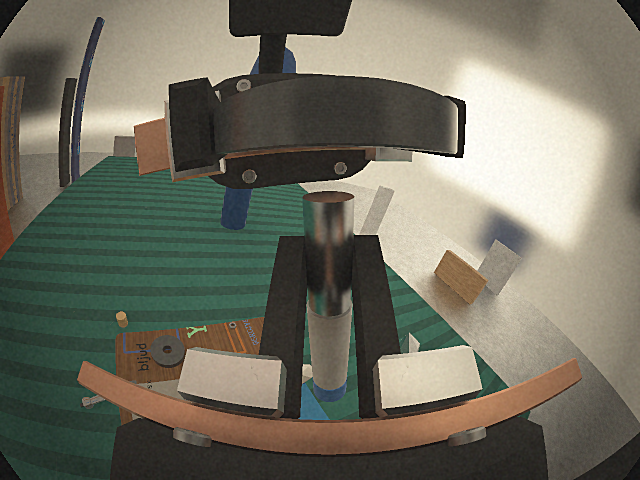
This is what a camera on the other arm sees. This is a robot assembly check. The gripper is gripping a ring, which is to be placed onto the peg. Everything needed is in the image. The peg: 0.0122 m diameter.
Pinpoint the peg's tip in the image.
(328, 196)

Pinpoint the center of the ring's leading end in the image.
(336, 146)

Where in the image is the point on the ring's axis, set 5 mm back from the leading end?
(335, 122)

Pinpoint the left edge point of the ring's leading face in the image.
(227, 153)

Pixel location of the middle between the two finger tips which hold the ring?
(356, 112)

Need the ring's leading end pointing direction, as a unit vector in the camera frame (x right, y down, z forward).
[0.02, 0.92, 0.39]

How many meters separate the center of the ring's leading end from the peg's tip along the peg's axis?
0.012 m

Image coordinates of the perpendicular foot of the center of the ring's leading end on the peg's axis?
(327, 146)

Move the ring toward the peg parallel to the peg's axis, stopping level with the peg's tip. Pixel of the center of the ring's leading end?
(336, 201)

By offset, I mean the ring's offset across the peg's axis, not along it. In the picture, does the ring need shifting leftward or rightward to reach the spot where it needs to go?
It needs shifting leftward.

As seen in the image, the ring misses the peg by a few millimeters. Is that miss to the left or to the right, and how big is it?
To the right, 2 mm

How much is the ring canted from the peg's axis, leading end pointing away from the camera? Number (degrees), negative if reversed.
-1.3

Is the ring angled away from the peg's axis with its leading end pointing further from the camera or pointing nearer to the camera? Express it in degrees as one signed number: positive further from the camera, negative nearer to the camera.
-1.3

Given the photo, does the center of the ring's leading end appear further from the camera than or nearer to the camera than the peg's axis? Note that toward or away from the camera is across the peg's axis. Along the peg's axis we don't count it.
Nearer

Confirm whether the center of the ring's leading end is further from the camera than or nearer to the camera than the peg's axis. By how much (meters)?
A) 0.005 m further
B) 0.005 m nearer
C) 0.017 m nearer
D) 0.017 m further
B
